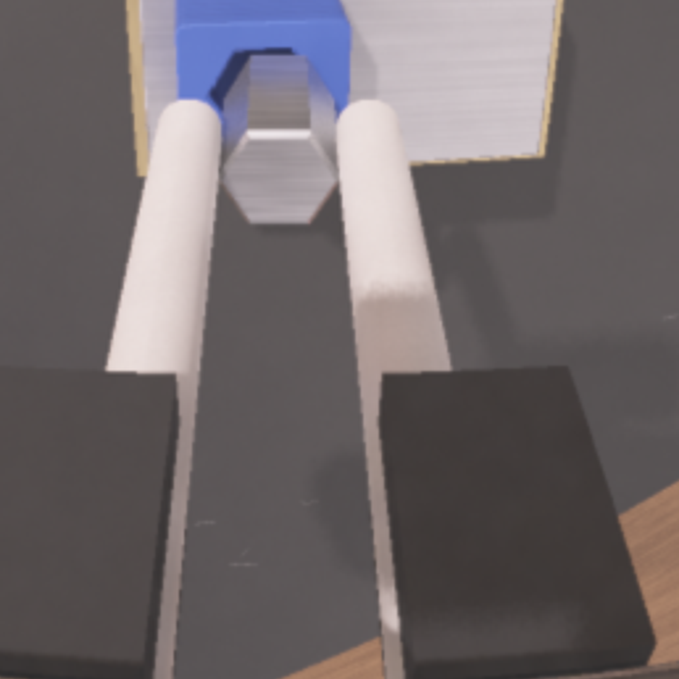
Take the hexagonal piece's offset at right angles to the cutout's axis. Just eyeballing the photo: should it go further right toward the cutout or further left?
It should go further left.

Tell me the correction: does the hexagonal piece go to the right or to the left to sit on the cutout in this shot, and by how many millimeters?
To the left, 2.8 millimeters

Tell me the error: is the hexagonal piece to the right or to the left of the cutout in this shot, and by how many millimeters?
To the right, 2.8 millimeters

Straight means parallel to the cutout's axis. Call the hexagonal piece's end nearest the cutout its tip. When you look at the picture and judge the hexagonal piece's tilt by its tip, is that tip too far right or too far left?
The tip is too far right.
